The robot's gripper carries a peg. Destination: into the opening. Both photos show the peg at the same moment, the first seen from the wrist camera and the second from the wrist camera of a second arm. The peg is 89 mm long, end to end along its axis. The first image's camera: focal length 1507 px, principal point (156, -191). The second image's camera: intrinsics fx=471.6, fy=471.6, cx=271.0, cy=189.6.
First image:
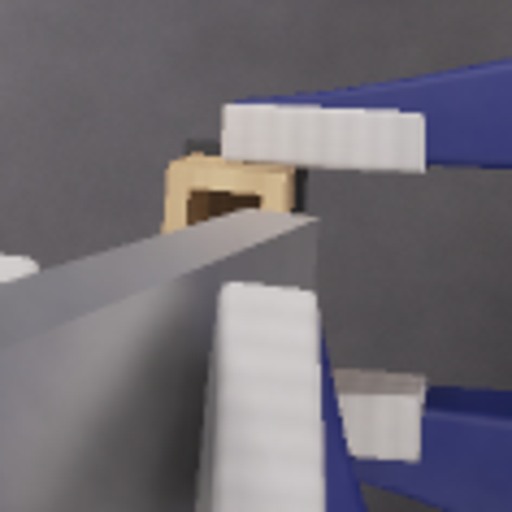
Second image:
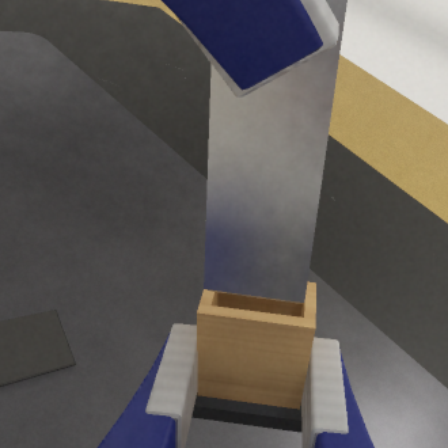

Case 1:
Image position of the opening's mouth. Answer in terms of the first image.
(218, 282)
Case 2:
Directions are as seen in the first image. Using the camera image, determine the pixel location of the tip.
(277, 305)
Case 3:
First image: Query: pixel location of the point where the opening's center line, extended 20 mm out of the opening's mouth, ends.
(200, 308)
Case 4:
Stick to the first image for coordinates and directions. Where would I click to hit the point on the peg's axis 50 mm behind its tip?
(132, 397)
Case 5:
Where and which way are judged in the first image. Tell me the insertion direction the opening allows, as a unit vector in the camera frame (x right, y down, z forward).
[0.12, 0.19, 0.97]
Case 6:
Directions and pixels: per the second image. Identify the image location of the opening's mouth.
(259, 297)
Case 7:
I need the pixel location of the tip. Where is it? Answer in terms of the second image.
(256, 289)
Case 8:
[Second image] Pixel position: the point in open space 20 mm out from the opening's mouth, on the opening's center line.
(267, 220)
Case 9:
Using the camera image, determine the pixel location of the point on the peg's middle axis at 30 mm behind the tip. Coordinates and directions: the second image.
(269, 135)
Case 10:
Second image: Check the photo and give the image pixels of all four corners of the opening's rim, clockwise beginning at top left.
(218, 278), (305, 289), (304, 317), (210, 305)
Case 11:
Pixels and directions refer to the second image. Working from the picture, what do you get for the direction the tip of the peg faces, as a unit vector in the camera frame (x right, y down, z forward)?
[-0.09, 0.91, 0.41]
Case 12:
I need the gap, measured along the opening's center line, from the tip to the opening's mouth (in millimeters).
9 mm
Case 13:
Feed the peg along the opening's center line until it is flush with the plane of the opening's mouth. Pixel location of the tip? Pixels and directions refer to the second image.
(253, 321)
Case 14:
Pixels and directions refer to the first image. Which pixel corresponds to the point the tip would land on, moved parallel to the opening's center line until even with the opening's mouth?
(281, 293)
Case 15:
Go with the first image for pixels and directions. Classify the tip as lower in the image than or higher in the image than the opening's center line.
lower
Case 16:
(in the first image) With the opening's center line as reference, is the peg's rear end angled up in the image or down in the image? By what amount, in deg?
0 degrees
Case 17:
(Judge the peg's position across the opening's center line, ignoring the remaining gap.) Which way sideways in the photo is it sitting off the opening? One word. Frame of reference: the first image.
right
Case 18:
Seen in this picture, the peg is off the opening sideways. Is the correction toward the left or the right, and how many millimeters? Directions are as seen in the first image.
Toward the left, 7 mm
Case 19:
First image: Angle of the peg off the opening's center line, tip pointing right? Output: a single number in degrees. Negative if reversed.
9
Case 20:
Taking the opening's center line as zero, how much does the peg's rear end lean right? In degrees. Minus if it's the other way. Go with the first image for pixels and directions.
-9
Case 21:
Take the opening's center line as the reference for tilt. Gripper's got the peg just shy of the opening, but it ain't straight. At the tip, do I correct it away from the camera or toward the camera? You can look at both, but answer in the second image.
Away
